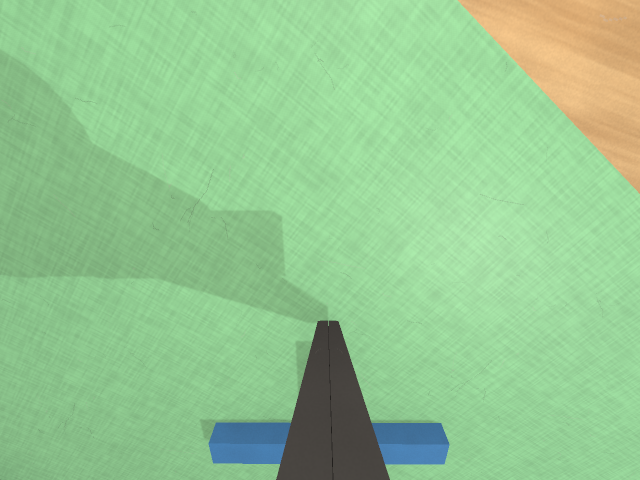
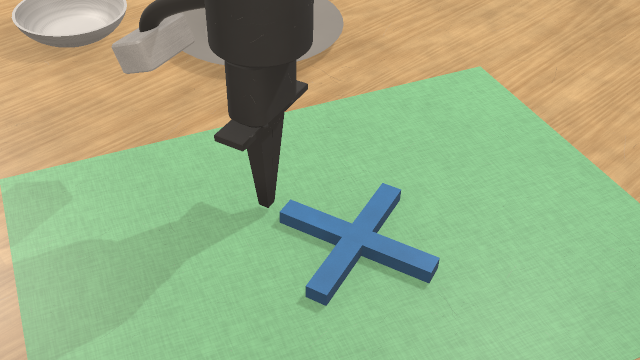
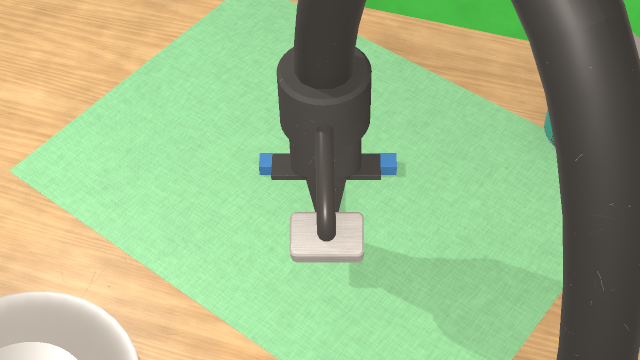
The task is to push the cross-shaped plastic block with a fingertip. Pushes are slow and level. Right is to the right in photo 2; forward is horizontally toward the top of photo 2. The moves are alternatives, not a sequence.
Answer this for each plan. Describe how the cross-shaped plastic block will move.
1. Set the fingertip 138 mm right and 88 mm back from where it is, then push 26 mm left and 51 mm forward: It slides, and turns counterclockwise by about 20° (seen from above).
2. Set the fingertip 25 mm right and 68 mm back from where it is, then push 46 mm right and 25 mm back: It slides, and turns counterclockwise by about 30° (seen from above).
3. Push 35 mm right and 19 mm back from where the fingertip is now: It slides along with almost no turn.
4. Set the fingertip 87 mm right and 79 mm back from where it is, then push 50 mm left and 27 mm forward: It slides, and turns clockwise by about 30° (seen from above).
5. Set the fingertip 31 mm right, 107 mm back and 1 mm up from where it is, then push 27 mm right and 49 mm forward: It slides along with almost no turn.
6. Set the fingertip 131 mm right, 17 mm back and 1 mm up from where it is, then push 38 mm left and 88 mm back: It slides, and turns clockwise by about 40° (seen from above).
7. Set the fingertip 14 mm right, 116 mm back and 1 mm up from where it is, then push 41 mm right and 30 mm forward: It slides, and turns counterclockwise by about 5° (seen from above).
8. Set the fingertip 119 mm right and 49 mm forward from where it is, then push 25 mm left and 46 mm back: It slides along with almost no turn.
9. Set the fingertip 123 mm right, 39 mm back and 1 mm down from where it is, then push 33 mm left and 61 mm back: It slides, and turns clockwise by about 40° (seen from above).
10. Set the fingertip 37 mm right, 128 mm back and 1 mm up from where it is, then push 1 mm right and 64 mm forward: It slides, and turns clockwise by about 15° (seen from above).
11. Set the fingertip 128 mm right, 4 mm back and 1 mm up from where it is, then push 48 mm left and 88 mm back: It slides, and turns clockwise by about 45° (seen from above).
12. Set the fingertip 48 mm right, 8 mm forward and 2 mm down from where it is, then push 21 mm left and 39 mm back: It slides, and turns counterclockwise by about 20° (seen from above).
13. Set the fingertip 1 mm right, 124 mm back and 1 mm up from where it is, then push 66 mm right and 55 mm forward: It slides, and turns counterclockwise by about 10° (seen from above).
